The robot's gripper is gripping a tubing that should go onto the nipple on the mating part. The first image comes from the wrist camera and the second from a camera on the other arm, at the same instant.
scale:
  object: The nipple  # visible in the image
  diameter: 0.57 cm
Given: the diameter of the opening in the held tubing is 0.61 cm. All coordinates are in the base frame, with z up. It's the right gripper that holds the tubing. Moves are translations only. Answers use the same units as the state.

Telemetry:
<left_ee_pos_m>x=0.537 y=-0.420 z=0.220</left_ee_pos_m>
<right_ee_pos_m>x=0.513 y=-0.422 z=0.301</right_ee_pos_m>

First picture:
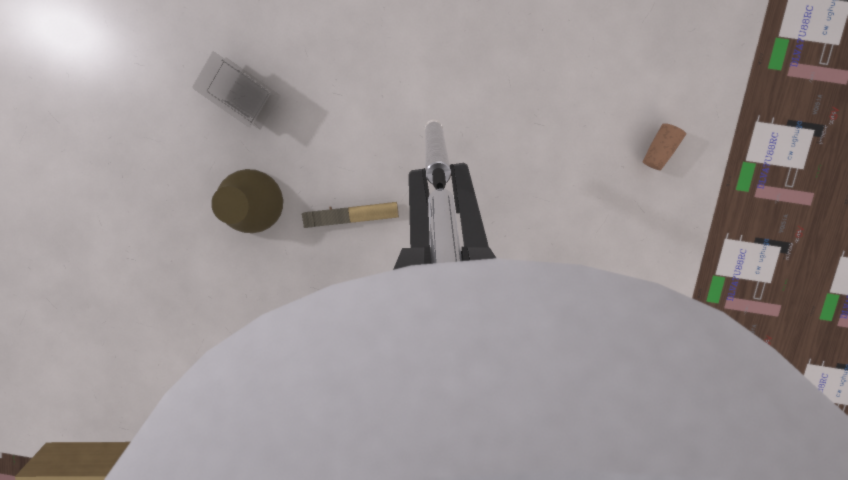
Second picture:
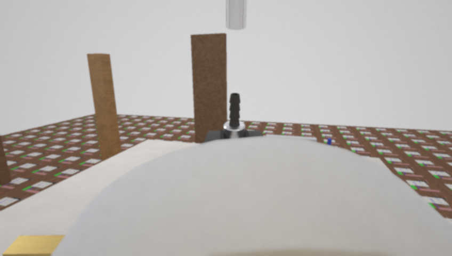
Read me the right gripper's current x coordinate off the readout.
0.513 m
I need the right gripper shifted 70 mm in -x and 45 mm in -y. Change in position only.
x=-0.070 y=-0.045 z=0.000
